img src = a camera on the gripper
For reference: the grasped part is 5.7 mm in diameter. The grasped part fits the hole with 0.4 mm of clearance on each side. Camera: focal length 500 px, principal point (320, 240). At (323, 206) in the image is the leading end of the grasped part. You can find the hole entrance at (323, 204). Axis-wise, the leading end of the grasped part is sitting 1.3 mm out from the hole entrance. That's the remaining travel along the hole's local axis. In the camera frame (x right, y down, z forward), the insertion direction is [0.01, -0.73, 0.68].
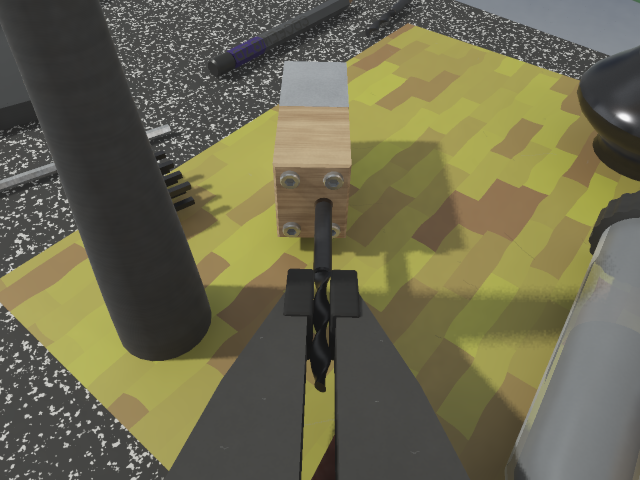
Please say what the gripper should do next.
It's lined up and straight, so push it straight in.
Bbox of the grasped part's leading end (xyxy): [317, 201, 330, 211]
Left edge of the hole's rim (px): (314, 204)
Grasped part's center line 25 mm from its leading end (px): (322, 262)
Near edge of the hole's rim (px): (323, 197)
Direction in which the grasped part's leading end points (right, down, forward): [0.02, -0.73, 0.68]
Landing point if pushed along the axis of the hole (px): (323, 204)
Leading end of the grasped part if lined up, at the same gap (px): (323, 207)
